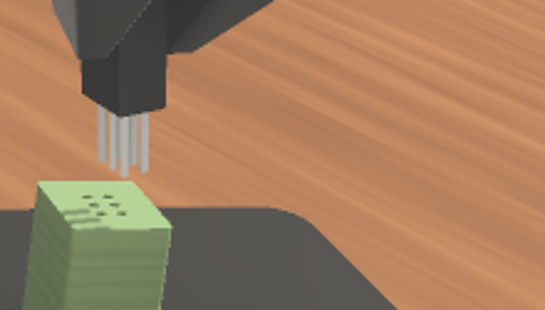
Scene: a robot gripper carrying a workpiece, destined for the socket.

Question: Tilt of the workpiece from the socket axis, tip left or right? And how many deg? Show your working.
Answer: Tip at [122, 165]
10 mm back along its center line: [123, 83]
If it were straight, that would be at [133, 82]
The difference has a component of 10.3 px left
At about 8.92 px/mm, that's 10.3 / 8.92 = 1.2 mm
Its top leans asin(1.2 / 10) = 7° that way, so its tip points right
Final answer: Right, 7 degrees

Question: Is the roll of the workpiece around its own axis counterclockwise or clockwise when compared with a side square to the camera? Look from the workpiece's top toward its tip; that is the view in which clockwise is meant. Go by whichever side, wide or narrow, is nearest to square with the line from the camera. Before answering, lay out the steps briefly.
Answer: Across its tip, its midline runs from [110, 168] to [135, 163]
Square to the camera, that would run from [108, 165] to [137, 165]
So it's rolled about 30° counterclockwise
Final answer: Counterclockwise

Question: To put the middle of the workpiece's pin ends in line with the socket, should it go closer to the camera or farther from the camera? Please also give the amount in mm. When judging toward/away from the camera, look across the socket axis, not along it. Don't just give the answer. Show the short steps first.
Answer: Tip at [122, 165], socket at [103, 204]
Gap along the axis ≈ 6.4 mm
Pushed straight in, it lands at [116, 217]
Its miss has a component of 11.3 px closer to the camera
Scale that way ≈ 3.16 px/mm
Offset = 11.3 / 3.16 = 3.6 mm
Final answer: Farther, 3.6 mm
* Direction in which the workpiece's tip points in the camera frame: [0.02, 0.93, 0.37]
